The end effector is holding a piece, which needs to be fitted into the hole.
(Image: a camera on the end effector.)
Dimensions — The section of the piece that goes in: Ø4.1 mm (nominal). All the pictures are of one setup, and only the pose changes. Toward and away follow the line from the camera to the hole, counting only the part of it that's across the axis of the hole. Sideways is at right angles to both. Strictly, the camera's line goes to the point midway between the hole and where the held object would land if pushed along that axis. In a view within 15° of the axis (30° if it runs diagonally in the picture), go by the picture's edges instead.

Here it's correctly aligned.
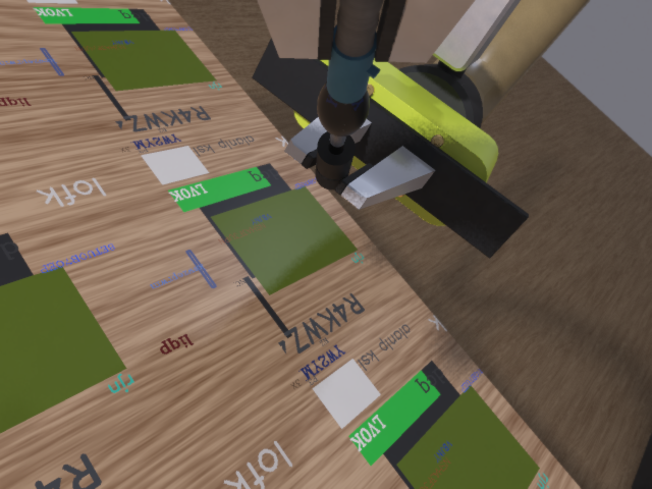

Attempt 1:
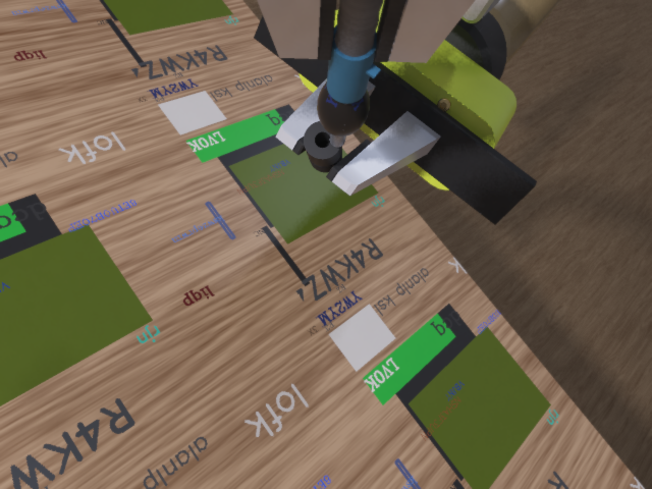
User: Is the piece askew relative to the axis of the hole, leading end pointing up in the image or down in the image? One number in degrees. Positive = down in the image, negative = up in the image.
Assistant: 10
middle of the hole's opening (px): (322, 139)
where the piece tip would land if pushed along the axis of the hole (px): (337, 143)

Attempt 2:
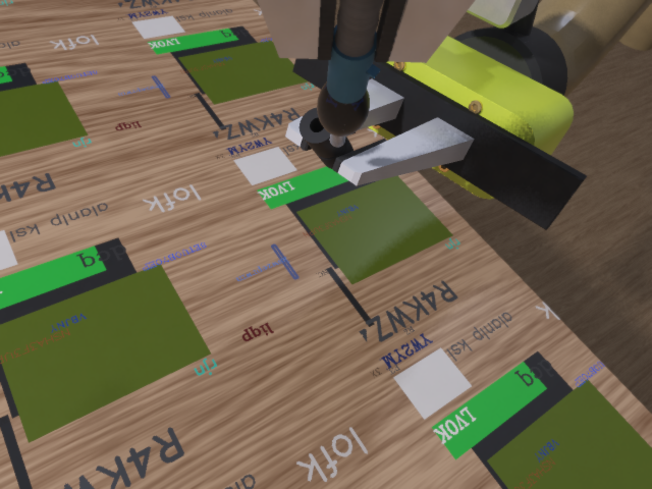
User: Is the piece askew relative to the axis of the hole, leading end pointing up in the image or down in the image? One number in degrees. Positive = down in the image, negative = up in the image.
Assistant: 0
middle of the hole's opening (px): (317, 125)
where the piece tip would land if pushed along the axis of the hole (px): (338, 143)

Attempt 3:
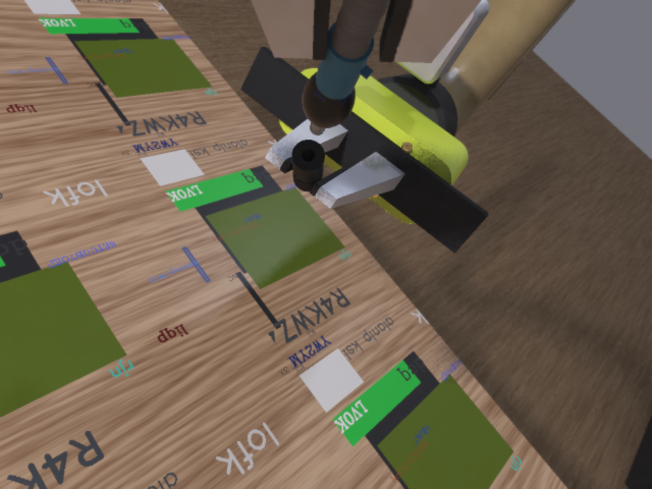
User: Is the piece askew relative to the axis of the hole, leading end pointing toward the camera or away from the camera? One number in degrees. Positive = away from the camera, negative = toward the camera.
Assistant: 4
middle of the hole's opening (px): (308, 155)
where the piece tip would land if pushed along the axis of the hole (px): (314, 162)

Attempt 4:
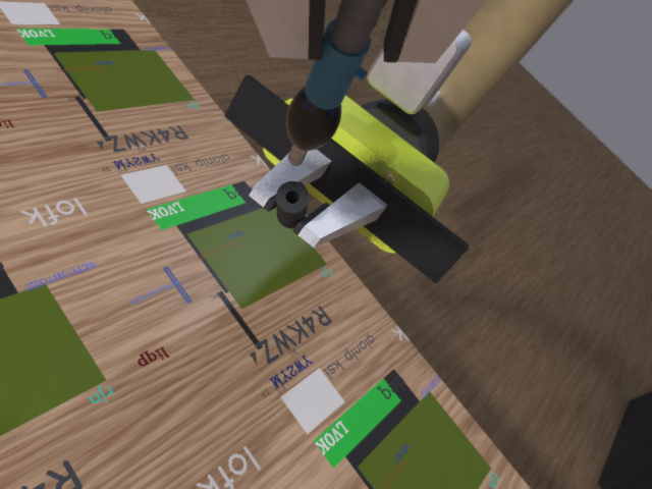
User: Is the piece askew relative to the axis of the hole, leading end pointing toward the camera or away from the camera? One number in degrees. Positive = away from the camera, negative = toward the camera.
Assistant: -9
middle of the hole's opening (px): (292, 197)
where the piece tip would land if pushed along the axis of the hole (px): (292, 193)

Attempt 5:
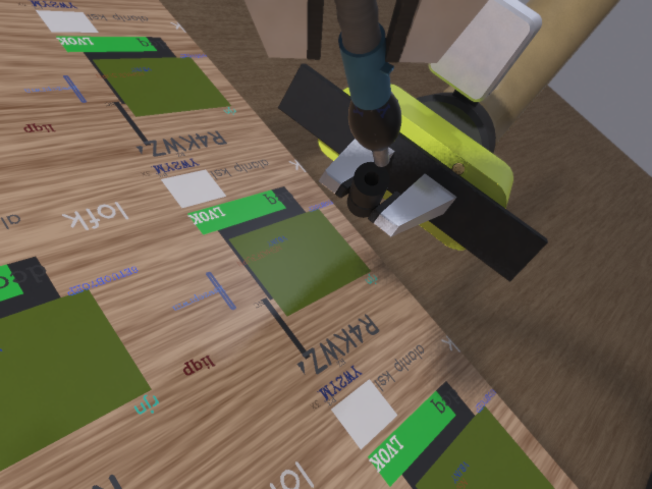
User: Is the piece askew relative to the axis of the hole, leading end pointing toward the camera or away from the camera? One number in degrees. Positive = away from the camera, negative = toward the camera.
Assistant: -1
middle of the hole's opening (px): (371, 178)
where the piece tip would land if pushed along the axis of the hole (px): (374, 180)

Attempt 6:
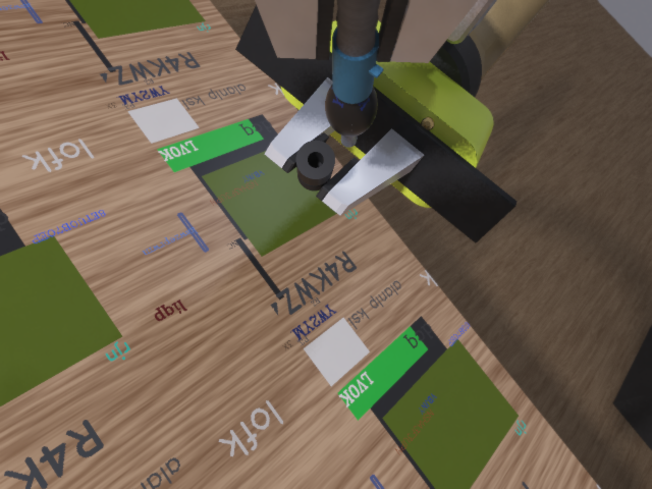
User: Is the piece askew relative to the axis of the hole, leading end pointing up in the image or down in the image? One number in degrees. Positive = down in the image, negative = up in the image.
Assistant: 9
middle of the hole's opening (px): (315, 159)
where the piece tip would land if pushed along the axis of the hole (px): (348, 142)

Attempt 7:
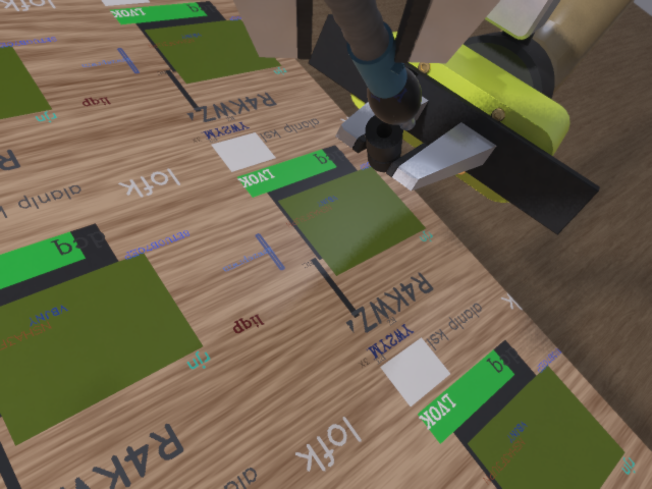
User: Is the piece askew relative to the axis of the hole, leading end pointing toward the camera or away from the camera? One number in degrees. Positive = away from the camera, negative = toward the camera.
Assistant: 4
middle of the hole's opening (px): (384, 130)
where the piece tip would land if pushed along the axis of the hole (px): (406, 132)
